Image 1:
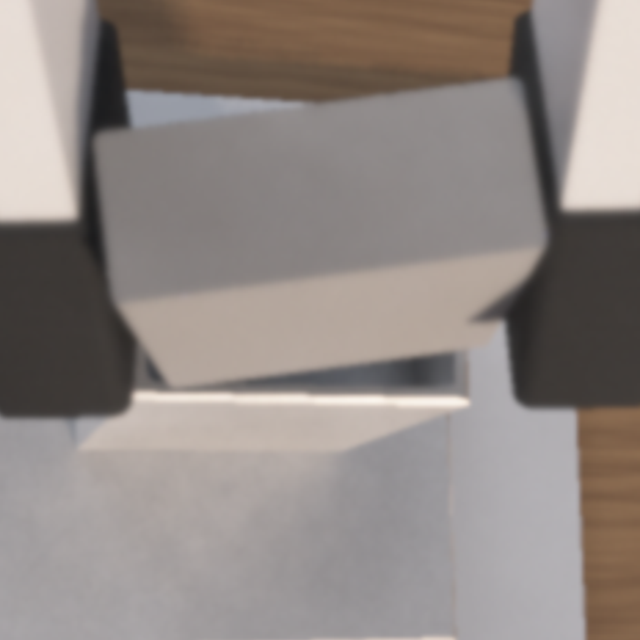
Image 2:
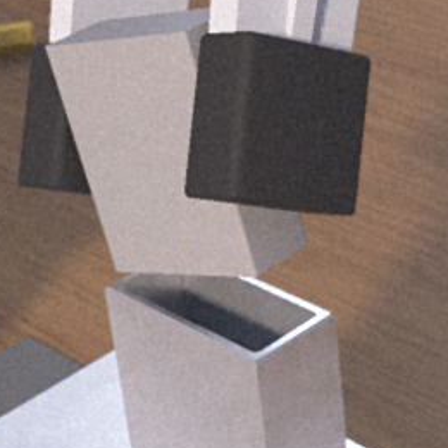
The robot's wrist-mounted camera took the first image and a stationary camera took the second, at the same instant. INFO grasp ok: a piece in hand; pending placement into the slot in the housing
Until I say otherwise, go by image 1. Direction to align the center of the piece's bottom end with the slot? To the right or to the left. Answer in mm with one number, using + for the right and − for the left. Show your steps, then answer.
Leading end at [320, 302], slot at [304, 318]
Gap along the axis ≈ 6.3 mm
Pushed straight in, it lands at [301, 317]
Its miss has a component of 3.2 px to the left
Scale that way ≈ 11.47 px/mm
Offset = 3.2 / 11.47 = 0.3 mm
Answer: 0.3
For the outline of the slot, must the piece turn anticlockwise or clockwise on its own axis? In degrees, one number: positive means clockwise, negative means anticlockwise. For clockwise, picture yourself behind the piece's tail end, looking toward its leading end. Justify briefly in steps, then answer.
Across its leading end, its midline runs from [160, 323] to [480, 281]
Matched to the slot, that would run from [159, 306] to [482, 299]
So it's rolled about 6° anticlockwise
Answer: 6
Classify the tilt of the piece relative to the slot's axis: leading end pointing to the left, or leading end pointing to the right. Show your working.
Leading end at [320, 302]
30 mm back along its center line: [318, 198]
If it were straight, that would be at [448, 208]
The difference has a component of 124.1 px to the left
At about 15.61 px/mm, that's 124.1 / 15.61 = 8.0 mm
Its tail end leans asin(8.0 / 30) = 15° that way, so its leading end points to the right
Answer: Right
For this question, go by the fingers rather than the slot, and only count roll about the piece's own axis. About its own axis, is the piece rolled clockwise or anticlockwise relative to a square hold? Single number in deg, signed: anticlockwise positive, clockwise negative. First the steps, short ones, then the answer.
Across its leading end, its midline runs from [160, 323] to [480, 281]
Square in the fingers, that would run from [159, 305] to [482, 299]
So it's rolled about 7° anticlockwise
Answer: 7
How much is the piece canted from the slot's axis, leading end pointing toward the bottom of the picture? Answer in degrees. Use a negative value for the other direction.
1
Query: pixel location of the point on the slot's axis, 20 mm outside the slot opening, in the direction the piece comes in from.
[374, 267]
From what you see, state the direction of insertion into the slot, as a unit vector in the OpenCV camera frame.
[-0.26, 0.13, 0.96]
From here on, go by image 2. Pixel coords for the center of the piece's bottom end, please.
[209, 257]
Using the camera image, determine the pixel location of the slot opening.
[216, 299]
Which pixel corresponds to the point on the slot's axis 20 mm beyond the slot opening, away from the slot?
[198, 165]
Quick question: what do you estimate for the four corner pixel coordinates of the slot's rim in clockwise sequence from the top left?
[118, 285], [180, 250], [319, 314], [256, 354]
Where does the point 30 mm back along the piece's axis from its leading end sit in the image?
[144, 39]
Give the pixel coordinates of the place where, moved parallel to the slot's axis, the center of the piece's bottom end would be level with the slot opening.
[215, 298]
